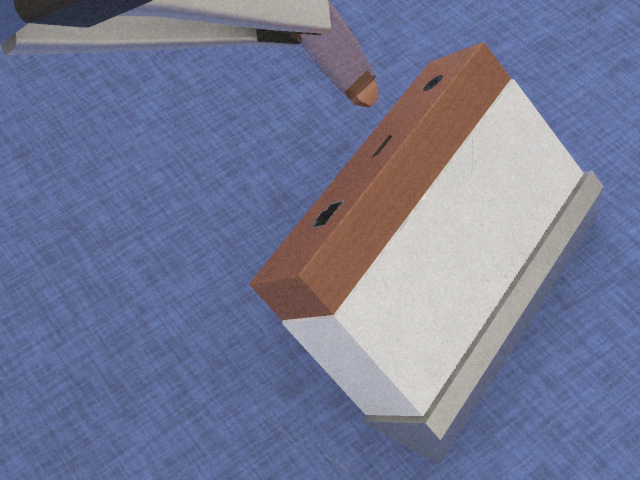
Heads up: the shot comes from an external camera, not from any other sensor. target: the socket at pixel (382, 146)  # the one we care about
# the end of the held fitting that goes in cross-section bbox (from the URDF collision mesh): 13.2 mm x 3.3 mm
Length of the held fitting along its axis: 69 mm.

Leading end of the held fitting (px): [374, 102]
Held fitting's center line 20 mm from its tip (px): [343, 60]
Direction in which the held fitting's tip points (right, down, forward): [0.59, 0.75, 0.31]
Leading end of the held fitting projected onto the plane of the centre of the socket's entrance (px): [392, 126]
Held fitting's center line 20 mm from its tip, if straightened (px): [341, 62]
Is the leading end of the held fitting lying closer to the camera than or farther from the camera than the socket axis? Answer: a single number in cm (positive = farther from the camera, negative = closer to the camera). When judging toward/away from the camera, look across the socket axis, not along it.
1.1
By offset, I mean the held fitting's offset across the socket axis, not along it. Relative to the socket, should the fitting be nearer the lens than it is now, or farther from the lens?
Nearer
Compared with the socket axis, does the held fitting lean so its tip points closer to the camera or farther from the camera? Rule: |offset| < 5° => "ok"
ok
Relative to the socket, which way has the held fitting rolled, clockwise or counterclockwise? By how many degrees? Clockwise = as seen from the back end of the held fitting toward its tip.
10.1° clockwise
